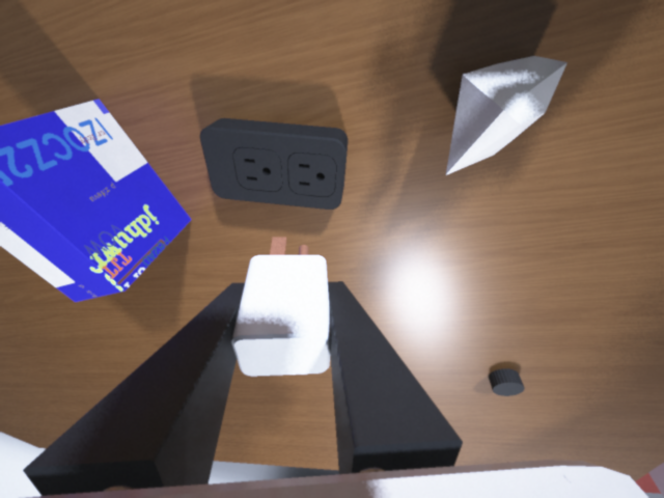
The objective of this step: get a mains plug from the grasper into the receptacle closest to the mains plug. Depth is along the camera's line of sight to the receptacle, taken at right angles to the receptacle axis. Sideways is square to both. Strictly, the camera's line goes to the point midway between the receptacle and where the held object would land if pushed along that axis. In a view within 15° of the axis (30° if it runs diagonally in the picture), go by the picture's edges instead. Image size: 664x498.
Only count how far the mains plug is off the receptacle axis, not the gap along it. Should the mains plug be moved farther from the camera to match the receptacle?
No

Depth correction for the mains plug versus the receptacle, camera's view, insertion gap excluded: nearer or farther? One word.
nearer

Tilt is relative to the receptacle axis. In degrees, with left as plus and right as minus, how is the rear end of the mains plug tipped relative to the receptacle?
-10°

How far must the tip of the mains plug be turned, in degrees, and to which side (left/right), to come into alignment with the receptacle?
10 degrees, right

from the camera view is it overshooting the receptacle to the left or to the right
to the right

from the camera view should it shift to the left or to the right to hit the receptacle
to the left

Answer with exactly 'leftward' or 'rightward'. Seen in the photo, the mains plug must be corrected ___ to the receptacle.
leftward
